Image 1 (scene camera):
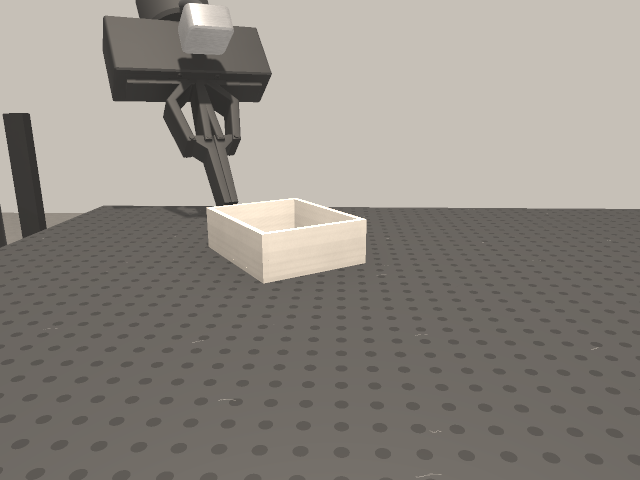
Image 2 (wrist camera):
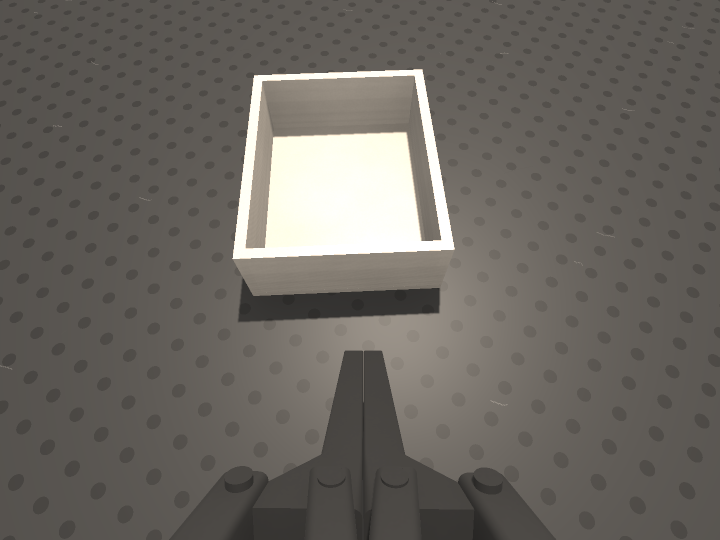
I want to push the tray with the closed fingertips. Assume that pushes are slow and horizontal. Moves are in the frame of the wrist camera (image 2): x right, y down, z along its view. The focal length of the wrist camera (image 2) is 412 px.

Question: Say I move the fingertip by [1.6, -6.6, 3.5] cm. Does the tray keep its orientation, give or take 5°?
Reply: No.
